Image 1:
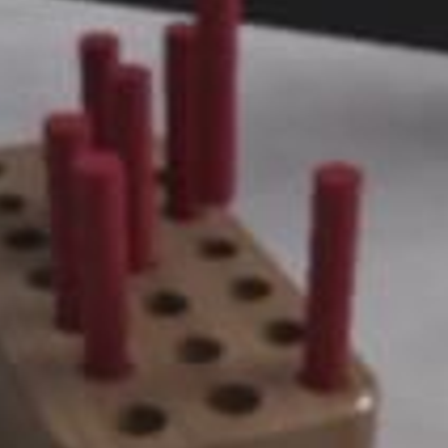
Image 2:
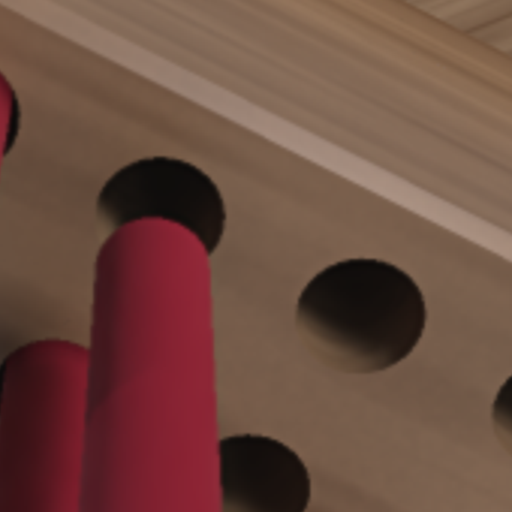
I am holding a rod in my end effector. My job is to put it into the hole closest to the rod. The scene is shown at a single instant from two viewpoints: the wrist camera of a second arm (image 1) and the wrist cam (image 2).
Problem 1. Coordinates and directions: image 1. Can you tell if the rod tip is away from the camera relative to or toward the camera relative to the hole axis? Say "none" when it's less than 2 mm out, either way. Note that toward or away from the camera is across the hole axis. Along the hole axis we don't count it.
none
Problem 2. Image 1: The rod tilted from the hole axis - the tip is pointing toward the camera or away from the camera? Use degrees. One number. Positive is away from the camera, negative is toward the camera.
0
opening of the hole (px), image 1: [214, 249]
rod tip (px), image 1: [215, 198]
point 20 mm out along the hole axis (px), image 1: [215, 161]
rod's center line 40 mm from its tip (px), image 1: [216, 7]
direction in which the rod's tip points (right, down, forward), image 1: [-0.02, 0.79, 0.61]
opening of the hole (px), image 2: [159, 217]
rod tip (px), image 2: [152, 270]
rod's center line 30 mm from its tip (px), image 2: [150, 478]
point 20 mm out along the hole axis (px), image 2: [160, 330]
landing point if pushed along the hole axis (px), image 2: [152, 209]
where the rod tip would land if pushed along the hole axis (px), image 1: [214, 247]
